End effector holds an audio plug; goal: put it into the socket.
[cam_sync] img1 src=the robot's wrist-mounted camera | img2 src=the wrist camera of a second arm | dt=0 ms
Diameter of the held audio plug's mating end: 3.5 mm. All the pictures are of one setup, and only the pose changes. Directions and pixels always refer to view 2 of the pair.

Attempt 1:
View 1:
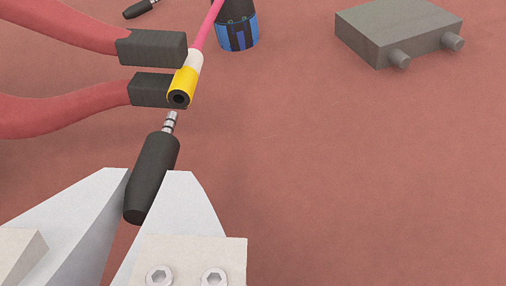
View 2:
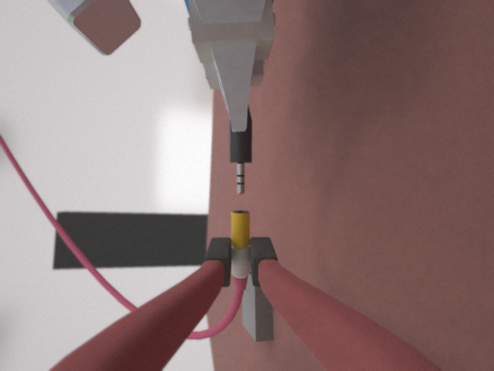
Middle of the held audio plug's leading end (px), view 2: (240, 193)

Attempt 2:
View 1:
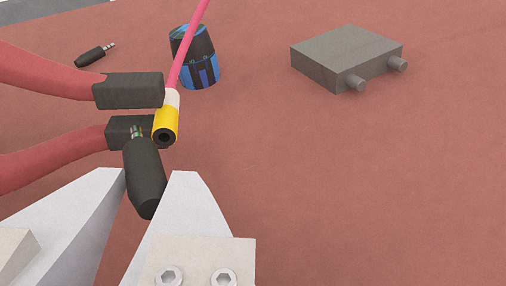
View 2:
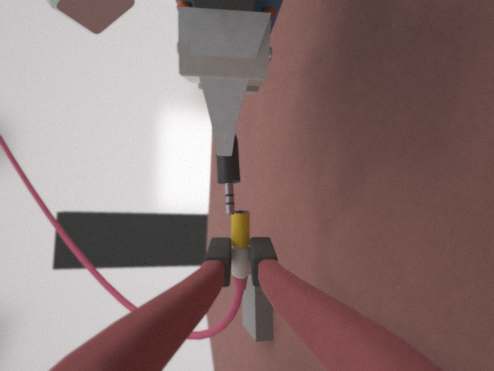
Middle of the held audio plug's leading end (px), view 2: (230, 214)
